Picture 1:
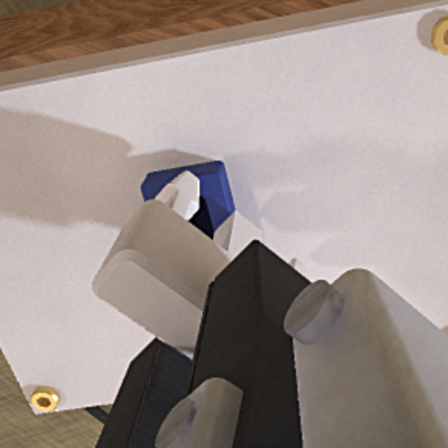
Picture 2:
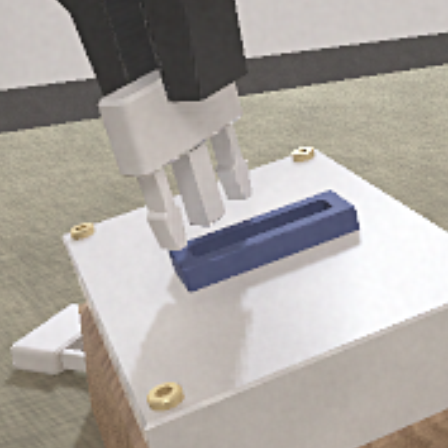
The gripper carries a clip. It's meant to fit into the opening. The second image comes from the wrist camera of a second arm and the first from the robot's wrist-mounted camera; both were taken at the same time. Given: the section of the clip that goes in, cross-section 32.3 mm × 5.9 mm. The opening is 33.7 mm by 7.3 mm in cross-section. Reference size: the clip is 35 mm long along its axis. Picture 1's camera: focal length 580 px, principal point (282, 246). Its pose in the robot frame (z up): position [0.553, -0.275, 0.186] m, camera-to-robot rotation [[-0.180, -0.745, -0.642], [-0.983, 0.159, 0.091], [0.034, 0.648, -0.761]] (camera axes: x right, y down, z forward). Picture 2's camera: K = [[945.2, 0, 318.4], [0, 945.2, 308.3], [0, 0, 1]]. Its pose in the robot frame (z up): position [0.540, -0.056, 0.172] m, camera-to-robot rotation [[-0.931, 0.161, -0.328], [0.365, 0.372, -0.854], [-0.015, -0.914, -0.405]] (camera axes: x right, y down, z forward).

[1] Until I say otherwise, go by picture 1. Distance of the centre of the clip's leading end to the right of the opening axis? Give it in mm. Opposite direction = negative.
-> 4.3
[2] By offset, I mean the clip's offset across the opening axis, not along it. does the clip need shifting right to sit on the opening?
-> no
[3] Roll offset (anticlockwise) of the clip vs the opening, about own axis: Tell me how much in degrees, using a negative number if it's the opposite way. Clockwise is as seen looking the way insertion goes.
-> 37
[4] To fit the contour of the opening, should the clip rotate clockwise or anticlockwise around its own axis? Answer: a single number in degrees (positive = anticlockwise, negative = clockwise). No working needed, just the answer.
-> -37
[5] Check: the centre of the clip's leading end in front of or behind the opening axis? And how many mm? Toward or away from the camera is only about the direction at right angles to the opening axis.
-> in front, 12.2 mm
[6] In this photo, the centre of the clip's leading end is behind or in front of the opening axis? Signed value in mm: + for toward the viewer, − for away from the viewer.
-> 12.2
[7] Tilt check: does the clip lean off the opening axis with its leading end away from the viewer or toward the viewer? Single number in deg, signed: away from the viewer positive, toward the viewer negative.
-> 0
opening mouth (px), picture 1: (207, 275)
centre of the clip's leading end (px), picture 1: (238, 230)
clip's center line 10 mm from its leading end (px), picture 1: (234, 257)
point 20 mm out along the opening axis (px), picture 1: (192, 337)
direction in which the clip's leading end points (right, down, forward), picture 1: [0.01, -0.47, 0.88]
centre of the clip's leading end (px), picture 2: (208, 220)
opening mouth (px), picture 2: (260, 227)
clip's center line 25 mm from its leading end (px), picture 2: (177, 116)
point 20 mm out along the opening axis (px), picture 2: (238, 143)
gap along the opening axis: 2.3 mm
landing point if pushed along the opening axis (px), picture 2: (211, 229)
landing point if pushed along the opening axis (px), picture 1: (239, 224)
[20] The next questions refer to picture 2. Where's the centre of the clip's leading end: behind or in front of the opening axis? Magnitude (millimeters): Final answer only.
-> behind, 6.7 mm
